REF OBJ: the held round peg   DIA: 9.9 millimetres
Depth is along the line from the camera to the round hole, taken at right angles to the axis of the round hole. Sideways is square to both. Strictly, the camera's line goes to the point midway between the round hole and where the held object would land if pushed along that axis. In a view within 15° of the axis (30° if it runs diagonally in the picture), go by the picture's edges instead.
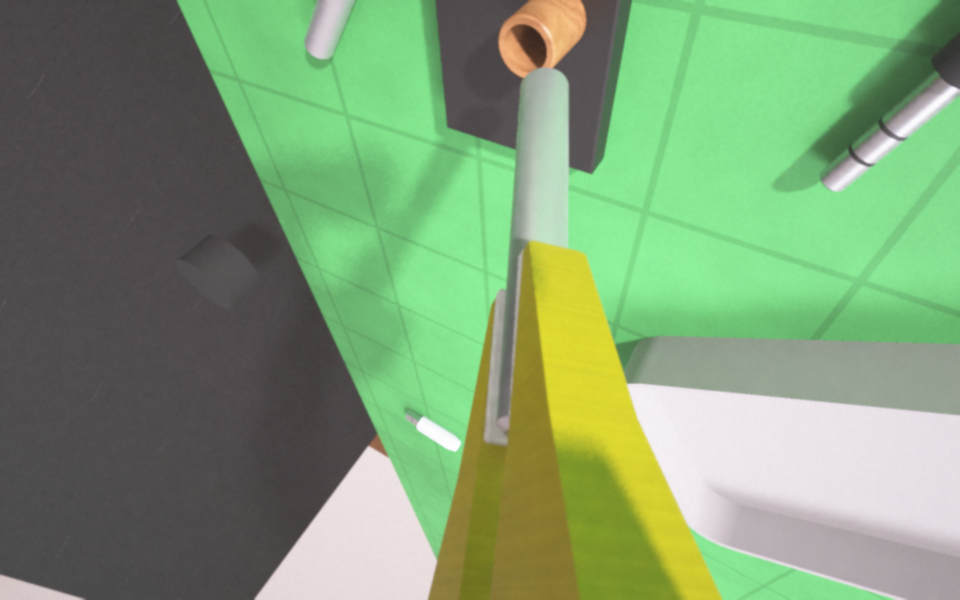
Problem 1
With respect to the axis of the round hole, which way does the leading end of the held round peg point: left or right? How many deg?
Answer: 24 deg left
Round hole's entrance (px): (525, 49)
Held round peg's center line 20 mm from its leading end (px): (541, 154)
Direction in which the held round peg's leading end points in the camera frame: [0.09, -0.86, 0.50]
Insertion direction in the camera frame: [0.51, -0.69, 0.52]
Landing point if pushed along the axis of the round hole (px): (559, 68)
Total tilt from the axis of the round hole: 26 deg
